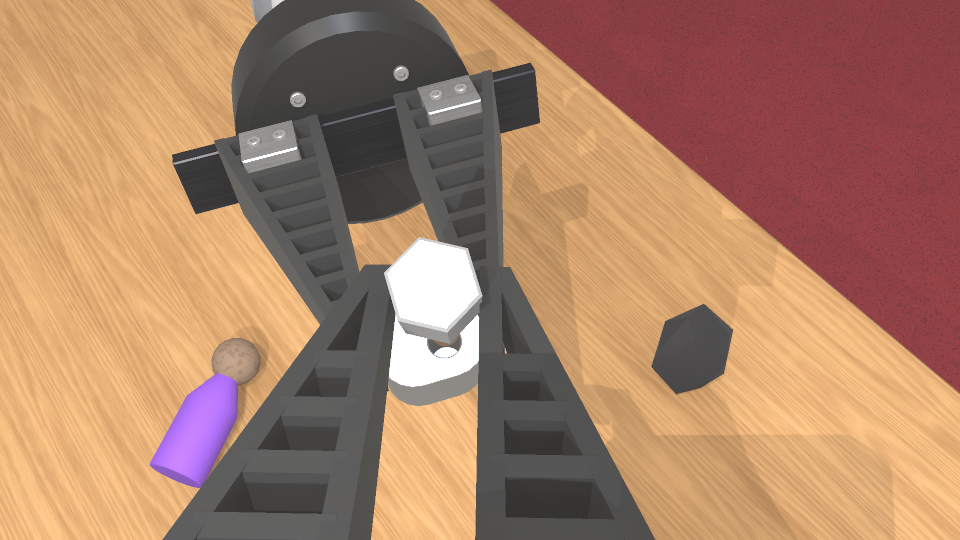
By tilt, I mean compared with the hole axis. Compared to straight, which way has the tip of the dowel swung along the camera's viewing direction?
Away from the camera
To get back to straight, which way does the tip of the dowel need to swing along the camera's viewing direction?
Toward the camera
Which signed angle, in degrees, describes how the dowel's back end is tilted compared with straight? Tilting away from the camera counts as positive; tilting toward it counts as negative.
-10°
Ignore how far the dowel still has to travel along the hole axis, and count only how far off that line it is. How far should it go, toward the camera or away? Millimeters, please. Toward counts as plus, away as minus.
-2 mm
